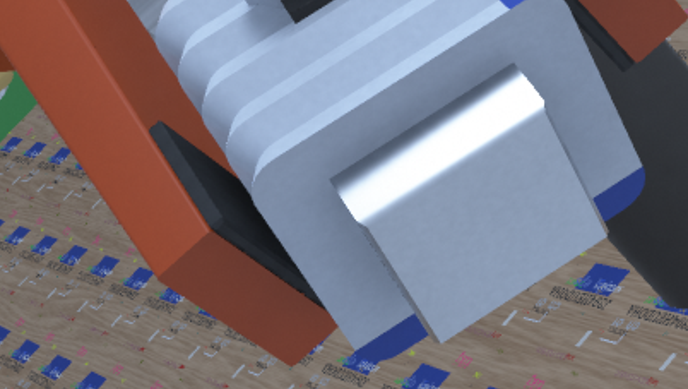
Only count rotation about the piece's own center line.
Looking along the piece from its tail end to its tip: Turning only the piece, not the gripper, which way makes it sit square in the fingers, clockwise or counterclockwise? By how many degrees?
clockwise, 12.8°
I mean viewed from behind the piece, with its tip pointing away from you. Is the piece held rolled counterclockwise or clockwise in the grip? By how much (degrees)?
counterclockwise, 12.8°
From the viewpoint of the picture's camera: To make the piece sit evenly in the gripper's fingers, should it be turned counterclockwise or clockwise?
counterclockwise
